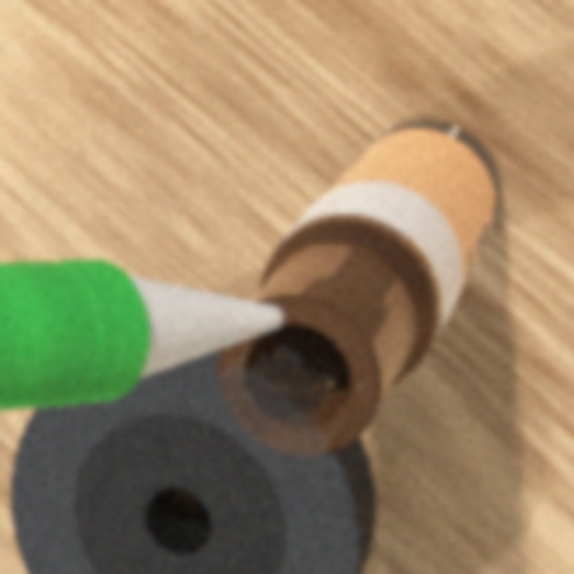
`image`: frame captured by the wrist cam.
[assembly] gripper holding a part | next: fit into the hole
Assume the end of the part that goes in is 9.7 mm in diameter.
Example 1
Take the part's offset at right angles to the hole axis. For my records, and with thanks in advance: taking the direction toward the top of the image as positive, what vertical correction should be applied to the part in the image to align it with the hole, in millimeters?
-7.3 mm
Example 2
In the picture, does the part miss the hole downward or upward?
It misses upward in the picture.
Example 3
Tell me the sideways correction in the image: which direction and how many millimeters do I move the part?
Right, 1.0 mm
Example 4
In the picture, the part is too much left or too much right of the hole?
Too much left
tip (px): (273,317)
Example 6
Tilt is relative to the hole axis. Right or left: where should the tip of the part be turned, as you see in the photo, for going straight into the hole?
left
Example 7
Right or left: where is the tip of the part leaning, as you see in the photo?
right
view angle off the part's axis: 39°
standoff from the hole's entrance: 6.7 mm
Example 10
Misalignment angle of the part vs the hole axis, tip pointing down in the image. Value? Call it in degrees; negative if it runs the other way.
7
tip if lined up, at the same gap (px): (283,395)
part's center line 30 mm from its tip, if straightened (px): (198,408)
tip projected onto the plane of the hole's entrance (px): (287,300)
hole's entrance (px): (297,376)
